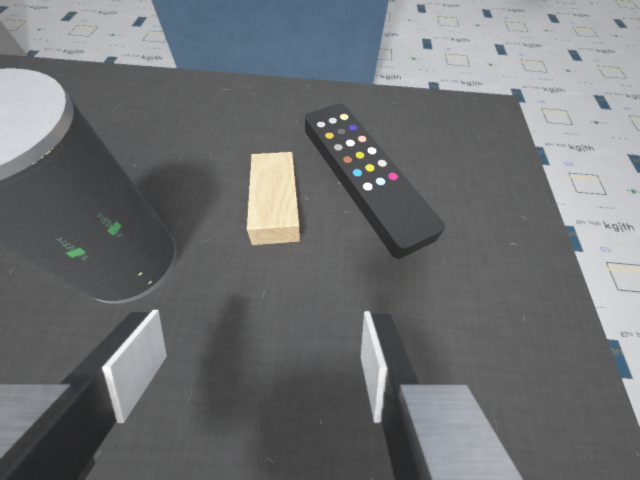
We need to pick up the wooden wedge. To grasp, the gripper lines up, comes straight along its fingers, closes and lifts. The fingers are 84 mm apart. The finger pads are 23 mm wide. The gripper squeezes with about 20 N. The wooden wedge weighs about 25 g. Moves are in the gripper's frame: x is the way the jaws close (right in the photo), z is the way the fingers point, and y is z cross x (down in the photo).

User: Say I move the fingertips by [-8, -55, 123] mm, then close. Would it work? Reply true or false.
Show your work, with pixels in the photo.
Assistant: Open fingertips: [217, 165] and [332, 167]
Their height above the table: 35 mm
Way in: clear.
Between the pads: nothing. They close 13 mm to the side of it.
Answer: false
